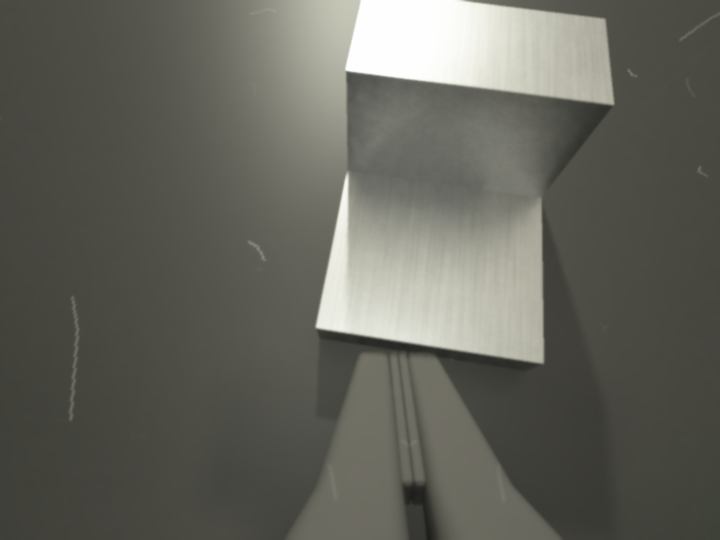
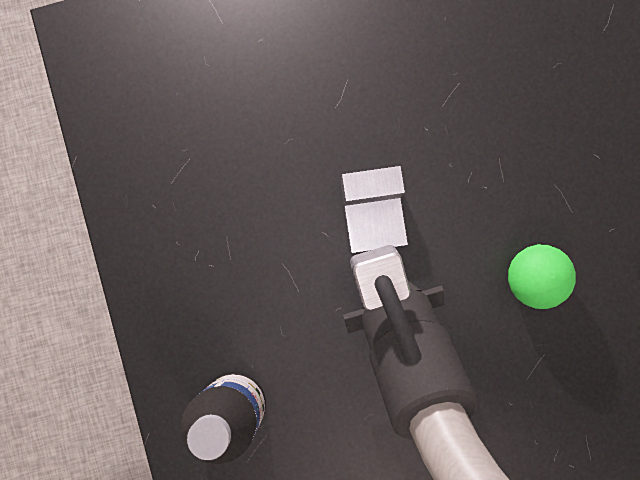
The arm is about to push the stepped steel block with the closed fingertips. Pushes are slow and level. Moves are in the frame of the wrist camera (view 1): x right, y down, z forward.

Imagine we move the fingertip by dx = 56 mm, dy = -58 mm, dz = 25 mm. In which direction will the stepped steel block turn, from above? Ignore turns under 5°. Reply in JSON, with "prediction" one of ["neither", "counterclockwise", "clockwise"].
{"prediction": "counterclockwise"}
